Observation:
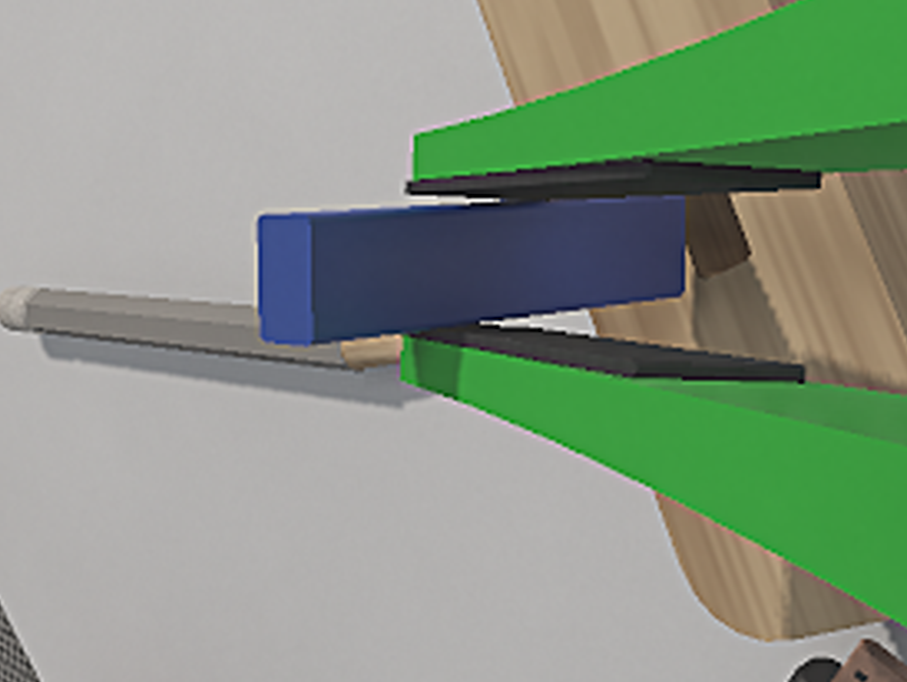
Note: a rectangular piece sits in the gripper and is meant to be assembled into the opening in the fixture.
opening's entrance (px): (707, 221)
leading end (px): (657, 245)
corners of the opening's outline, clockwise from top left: (663, 187), (715, 158), (754, 257), (699, 283)
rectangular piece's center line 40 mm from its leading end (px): (350, 273)
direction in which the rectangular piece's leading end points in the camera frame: [0.78, -0.10, 0.61]
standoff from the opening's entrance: 6.3 mm
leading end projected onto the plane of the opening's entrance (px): (698, 241)

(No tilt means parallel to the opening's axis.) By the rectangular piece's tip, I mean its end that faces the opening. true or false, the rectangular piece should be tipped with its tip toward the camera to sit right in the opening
true

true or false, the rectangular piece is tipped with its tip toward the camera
false

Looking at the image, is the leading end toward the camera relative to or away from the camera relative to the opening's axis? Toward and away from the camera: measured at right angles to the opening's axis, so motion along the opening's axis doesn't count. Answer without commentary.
away

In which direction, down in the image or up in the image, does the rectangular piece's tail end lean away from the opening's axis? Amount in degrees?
0 degrees

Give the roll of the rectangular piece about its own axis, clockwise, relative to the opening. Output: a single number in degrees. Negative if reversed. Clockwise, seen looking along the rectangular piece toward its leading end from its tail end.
25

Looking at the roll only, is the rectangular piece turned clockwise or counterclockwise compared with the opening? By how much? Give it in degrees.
clockwise, 25 degrees
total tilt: 3 degrees
